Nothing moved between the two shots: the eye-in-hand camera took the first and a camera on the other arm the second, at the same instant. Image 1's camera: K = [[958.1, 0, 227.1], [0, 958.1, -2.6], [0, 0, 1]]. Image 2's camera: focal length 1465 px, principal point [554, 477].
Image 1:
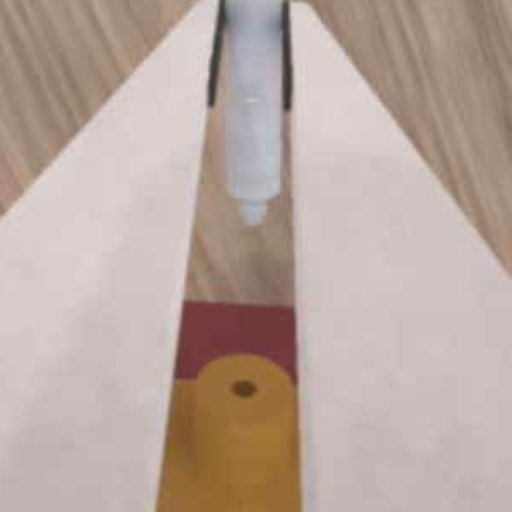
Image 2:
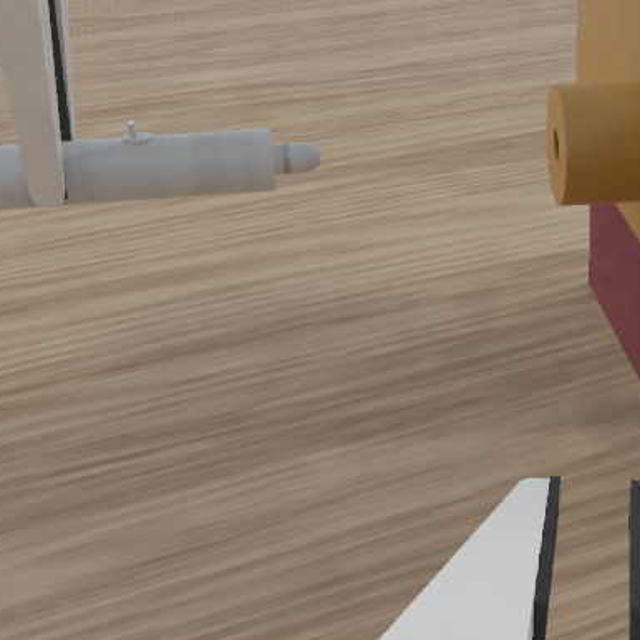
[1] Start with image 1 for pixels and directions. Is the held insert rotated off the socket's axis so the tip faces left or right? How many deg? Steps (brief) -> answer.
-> Tip at [253, 221]
30 mm back along its center line: [253, 58]
If it were straight, that would be at [262, 59]
The difference has a component of 8.5 px left
At about 6.26 px/mm, that's 8.5 / 6.26 = 1.4 mm
Its tail end leans asin(1.4 / 30) = 3° that way, so its tip points right
So: right, 3°

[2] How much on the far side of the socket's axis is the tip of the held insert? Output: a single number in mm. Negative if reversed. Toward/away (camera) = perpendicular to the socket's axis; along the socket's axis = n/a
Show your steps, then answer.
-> Image 1: tip at [253, 221], socket at [244, 387]
Image 2: tip at [319, 156], socket at [555, 145]
Let g be the gap along the axis, d the offset away from image 1's camera, and s the offset to the right in image 1
s ≈ 0.0 mm
In image 1 it looks 26.3 mm out along the axis: 0.75 g + 0.66 d = 26.3
In image 2 it looks 0.0 mm across the axis (down is positive): 0.96 d - 0.29 s = 0.0
Solving: g = 35.1 mm, d = 0.0 mm
So: 0.0
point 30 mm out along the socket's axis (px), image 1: [251, 247]
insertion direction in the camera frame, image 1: [-0.04, 0.94, 0.33]
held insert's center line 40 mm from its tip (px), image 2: [34, 175]
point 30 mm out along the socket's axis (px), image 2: [354, 155]
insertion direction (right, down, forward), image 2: [0.99, -0.08, 0.15]
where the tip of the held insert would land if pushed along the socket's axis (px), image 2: [556, 145]
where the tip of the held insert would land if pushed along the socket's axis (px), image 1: [244, 387]

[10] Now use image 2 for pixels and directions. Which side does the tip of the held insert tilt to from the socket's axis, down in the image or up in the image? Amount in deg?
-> up, 1°
